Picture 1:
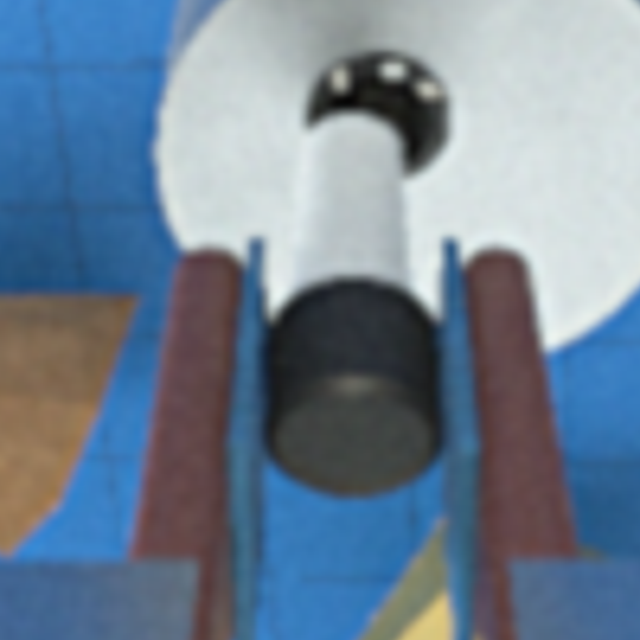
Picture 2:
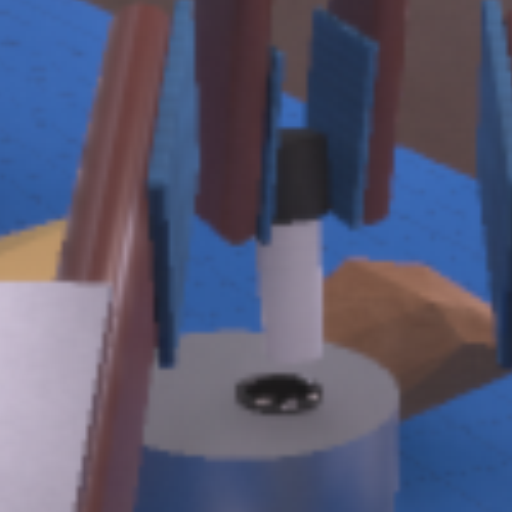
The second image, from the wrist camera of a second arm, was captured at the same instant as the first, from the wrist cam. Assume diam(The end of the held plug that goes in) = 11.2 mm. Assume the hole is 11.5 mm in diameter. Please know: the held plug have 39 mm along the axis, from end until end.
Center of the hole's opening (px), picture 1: (378, 122)
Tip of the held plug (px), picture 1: (351, 153)
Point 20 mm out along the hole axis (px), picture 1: (381, 232)
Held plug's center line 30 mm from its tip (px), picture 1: (353, 373)
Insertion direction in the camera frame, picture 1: [0.01, -0.52, 0.85]
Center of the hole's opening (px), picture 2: (279, 390)
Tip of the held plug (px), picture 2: (294, 355)
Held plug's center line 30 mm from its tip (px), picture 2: (284, 184)
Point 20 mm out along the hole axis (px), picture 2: (280, 282)
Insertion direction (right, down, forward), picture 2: [-0.02, 0.99, 0.15]
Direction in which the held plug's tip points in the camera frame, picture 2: [0.06, 1.00, 0.02]
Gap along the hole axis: 6.1 mm
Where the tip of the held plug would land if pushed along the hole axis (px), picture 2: (293, 387)
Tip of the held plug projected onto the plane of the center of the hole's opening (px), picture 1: (350, 122)
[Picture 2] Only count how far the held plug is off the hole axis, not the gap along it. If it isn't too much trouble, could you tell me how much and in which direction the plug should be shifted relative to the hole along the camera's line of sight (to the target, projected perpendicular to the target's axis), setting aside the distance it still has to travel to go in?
1.2 mm toward the camera
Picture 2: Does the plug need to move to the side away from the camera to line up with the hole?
No
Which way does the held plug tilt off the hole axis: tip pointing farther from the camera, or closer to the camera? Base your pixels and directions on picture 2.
Closer
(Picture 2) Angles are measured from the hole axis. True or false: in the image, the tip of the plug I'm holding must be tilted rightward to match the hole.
False
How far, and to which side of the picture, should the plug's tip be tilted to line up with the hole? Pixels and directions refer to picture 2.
4° to the left
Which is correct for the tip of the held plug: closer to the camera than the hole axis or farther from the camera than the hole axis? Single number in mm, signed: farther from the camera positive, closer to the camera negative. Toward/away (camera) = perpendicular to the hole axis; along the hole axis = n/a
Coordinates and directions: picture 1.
-0.1
